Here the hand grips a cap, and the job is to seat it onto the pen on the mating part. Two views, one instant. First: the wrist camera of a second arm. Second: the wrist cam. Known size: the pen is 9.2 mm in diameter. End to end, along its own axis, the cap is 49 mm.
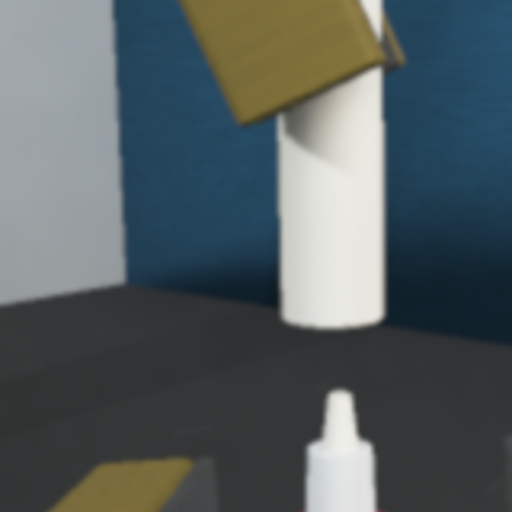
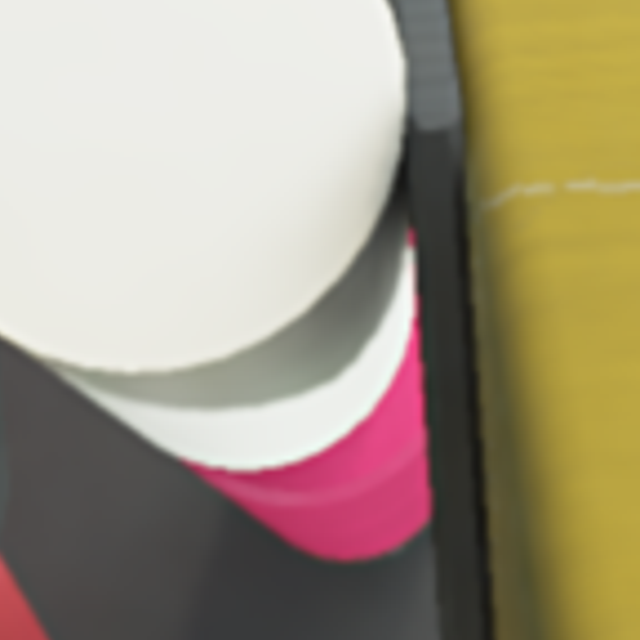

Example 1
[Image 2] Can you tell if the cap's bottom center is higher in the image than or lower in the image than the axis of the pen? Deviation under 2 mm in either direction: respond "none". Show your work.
Bottom at (245, 294), pen at (281, 292)
Gap along the axis ≈ 10.0 mm
Pushed straight on, it lands at (257, 318)
Its miss has a component of 26.0 px down in the image
Scale that way ≈ 24.96 px/mm
Offset = 26.0 / 24.96 = 1.0 mm
So: none
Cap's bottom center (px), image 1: (332, 317)
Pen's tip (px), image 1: (339, 395)
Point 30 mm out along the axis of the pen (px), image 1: (337, 162)
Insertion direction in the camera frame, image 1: [-0.01, 0.98, 0.21]
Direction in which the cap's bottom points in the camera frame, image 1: [0.00, 0.98, 0.21]
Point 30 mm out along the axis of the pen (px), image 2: (243, 201)
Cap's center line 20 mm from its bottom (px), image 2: (214, 235)
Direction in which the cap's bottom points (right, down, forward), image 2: [0.01, 0.31, 0.95]
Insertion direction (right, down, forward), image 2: [0.01, 0.31, 0.95]
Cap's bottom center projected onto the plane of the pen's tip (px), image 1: (333, 392)
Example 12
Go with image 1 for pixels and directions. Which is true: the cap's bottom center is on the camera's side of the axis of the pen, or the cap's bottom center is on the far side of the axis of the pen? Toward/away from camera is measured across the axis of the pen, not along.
Far side
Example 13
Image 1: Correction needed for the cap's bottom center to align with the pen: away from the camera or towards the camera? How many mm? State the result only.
1.2 mm towards
